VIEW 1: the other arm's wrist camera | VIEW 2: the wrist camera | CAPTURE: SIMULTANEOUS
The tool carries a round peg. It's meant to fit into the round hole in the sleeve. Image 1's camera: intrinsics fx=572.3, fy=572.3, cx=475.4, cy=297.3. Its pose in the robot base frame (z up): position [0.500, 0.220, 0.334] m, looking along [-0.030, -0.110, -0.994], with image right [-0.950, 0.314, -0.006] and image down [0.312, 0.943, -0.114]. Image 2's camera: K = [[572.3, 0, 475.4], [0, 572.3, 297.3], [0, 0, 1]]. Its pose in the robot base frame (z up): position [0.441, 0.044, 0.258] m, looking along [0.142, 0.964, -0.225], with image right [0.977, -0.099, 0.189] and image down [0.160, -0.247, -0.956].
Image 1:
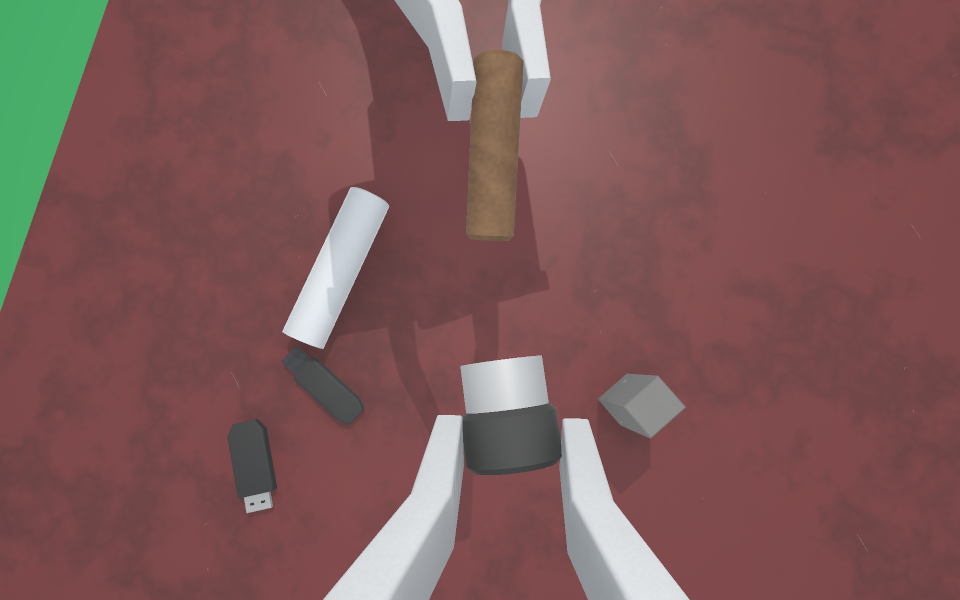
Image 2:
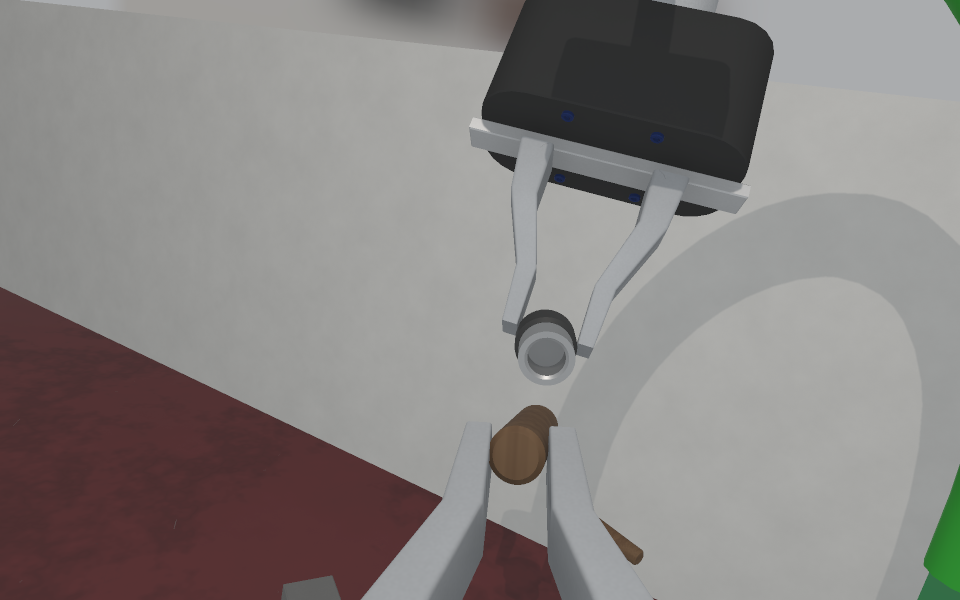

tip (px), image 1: (489, 239)
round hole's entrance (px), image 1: (501, 361)
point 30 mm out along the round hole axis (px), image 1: (484, 236)
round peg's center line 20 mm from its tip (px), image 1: (493, 160)
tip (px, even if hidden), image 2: (536, 425)
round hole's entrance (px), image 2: (546, 358)
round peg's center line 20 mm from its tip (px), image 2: (529, 437)
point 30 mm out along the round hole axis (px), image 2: (549, 395)
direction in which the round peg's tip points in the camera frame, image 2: [0.20, 0.08, 0.98]
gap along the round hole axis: 31.4 mm
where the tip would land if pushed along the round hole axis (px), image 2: (536, 383)
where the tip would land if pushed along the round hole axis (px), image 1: (505, 361)
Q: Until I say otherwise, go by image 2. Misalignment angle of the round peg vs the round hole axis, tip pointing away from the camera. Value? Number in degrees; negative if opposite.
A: 19
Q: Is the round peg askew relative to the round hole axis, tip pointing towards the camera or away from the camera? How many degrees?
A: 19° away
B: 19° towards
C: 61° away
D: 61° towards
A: A
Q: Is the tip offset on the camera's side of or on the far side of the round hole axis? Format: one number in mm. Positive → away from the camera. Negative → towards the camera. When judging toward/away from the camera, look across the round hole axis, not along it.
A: 8.7
